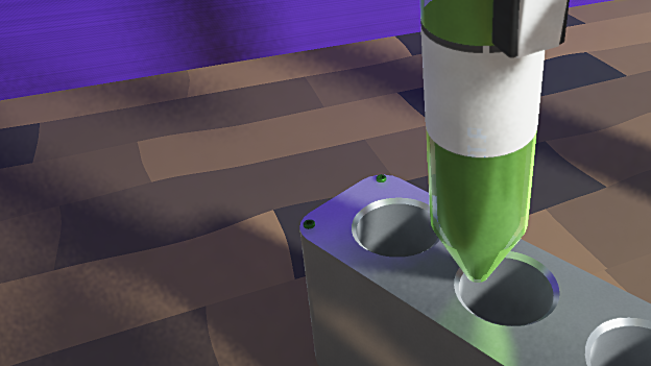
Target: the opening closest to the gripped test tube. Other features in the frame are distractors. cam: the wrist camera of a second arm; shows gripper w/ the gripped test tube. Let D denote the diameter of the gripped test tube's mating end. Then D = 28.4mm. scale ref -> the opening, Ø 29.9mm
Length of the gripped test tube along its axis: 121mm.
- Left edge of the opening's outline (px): [459, 279]
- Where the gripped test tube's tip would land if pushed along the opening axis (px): [477, 278]
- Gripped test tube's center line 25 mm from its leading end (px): [478, 218]
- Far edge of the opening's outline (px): [508, 254]
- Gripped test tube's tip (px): [477, 273]

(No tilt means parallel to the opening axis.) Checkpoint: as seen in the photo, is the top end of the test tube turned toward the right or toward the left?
left
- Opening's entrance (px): [506, 285]

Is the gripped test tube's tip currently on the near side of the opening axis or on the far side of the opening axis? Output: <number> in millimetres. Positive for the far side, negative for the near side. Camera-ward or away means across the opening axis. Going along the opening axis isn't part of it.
+1

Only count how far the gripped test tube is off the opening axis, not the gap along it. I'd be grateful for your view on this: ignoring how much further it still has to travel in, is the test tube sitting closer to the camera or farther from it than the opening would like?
farther
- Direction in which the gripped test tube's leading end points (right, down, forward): [0.04, 0.77, 0.63]

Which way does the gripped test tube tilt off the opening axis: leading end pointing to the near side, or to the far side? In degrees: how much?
Far side, 7.2°
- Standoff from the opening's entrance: 2 mm
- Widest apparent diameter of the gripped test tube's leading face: 22 px
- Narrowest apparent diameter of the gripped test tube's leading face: 17 px
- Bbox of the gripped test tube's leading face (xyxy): [466, 265, 488, 282]
